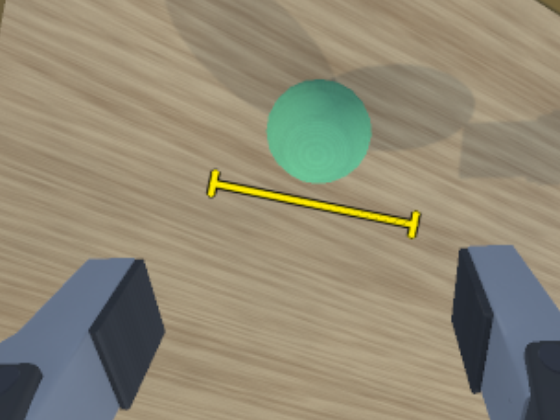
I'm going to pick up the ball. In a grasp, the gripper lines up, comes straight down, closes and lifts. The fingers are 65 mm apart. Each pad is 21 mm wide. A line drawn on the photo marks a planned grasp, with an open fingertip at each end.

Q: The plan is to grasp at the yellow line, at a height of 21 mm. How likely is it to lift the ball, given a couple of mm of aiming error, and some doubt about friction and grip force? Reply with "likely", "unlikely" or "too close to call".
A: unlikely
